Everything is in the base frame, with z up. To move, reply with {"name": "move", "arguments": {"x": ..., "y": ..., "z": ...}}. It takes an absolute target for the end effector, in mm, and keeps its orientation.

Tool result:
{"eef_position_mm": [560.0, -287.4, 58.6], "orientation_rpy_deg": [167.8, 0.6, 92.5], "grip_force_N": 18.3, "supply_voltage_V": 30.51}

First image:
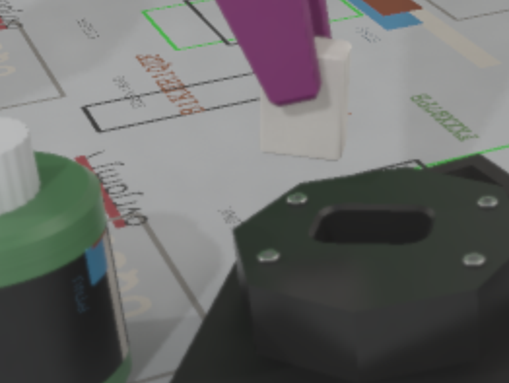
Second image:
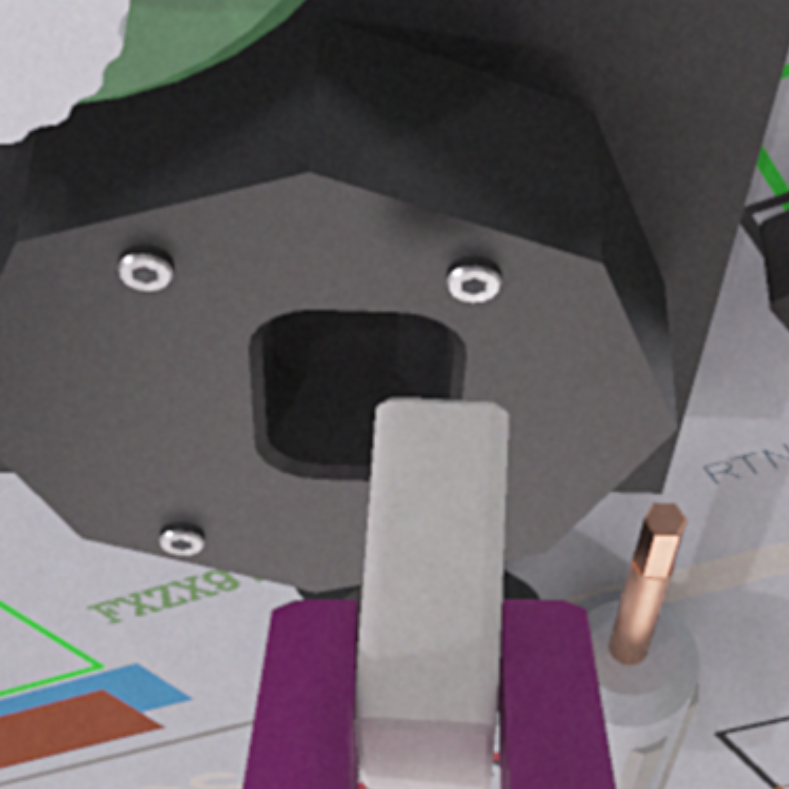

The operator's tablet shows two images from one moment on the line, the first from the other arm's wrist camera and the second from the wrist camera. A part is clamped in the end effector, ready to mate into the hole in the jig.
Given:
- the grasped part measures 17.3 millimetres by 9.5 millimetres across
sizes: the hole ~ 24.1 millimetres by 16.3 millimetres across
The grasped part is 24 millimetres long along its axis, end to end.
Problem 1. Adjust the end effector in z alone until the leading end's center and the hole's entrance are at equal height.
{"name": "move", "arguments": {"x": 560.0, "y": -287.4, "z": 44.2}}
